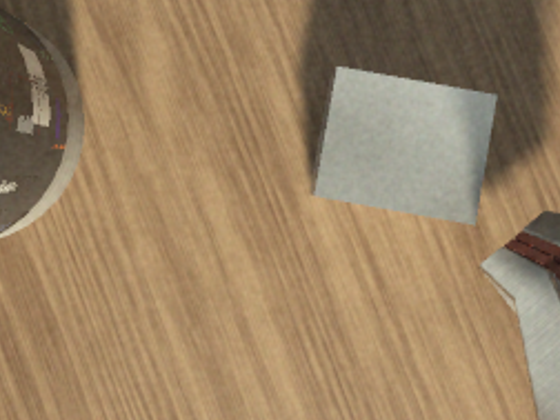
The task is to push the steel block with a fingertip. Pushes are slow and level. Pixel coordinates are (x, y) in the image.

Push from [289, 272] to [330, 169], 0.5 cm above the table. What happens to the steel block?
It slides, and turns clockwise by about 35° (seen from above).
